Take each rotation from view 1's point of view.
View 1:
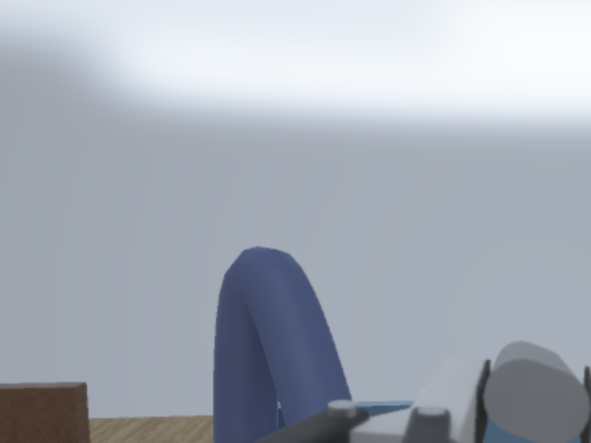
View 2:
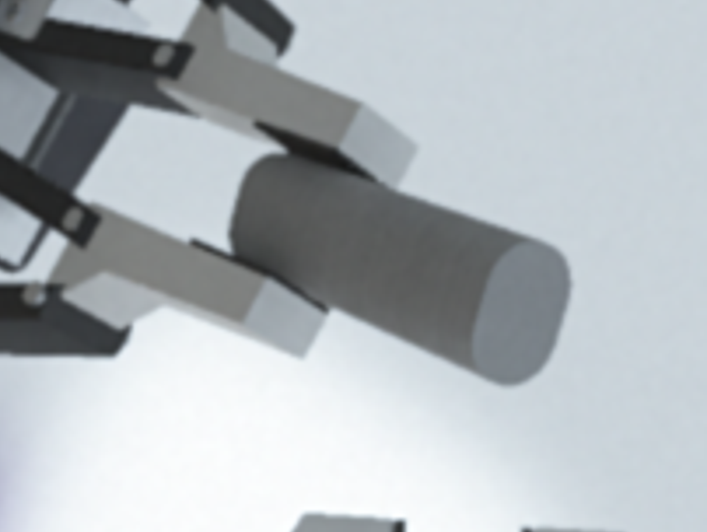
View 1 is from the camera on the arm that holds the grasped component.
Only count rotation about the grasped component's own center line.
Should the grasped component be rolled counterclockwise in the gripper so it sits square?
Yes
